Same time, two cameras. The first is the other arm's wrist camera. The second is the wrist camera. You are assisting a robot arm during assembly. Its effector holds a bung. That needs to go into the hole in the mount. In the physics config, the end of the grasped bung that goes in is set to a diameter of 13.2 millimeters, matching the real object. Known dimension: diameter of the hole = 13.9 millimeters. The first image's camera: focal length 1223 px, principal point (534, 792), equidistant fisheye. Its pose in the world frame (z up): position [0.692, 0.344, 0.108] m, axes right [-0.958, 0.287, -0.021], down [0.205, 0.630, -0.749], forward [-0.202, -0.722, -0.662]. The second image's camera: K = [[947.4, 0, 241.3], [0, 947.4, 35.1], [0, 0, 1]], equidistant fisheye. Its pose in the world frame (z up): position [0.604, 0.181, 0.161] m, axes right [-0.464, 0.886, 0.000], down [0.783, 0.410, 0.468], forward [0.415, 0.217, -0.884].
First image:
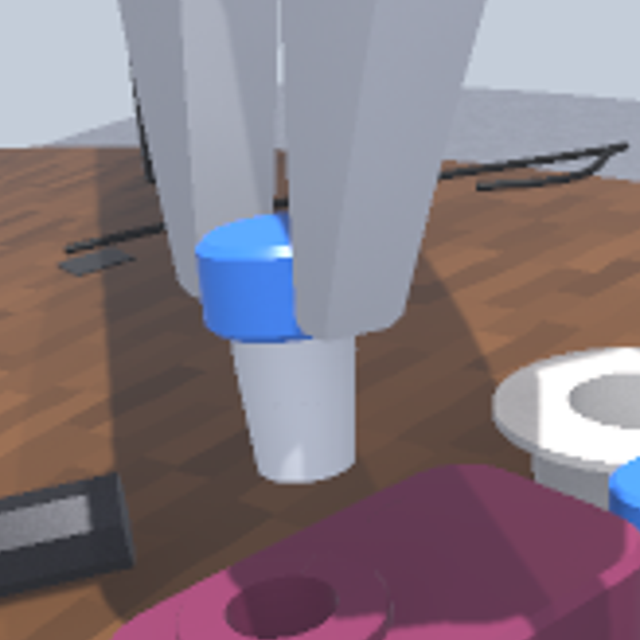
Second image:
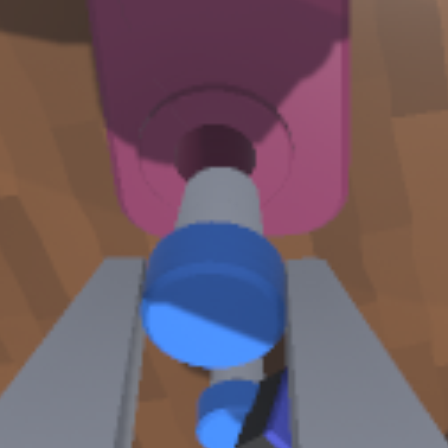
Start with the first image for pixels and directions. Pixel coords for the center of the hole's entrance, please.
(281, 606)

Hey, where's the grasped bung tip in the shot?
(306, 462)

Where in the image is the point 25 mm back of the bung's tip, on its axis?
(284, 247)

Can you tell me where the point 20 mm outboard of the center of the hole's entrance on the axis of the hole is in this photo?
(257, 455)

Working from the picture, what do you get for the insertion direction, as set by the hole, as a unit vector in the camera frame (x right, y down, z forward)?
[0.02, 0.75, 0.66]

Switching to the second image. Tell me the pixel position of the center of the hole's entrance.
(214, 158)

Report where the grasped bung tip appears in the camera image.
(221, 197)

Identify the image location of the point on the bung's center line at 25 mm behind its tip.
(213, 311)

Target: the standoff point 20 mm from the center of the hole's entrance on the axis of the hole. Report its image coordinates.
(211, 235)

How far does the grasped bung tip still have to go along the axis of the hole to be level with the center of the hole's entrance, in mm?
17.5 mm

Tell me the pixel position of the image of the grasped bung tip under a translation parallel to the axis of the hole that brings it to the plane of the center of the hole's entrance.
(223, 132)

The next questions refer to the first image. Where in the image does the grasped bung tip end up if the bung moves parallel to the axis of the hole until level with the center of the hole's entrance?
(324, 592)

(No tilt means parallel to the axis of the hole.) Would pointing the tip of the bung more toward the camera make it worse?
Yes

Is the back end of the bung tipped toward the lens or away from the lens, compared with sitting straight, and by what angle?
Away from the lens, 2°

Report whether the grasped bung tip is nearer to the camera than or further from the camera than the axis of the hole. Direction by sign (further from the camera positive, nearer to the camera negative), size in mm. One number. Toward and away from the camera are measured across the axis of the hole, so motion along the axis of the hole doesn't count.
1.5

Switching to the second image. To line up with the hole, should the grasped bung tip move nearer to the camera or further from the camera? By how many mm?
Further, 5.4 mm

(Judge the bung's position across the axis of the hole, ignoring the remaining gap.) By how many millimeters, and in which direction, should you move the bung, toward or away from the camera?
5.4 mm away from the camera
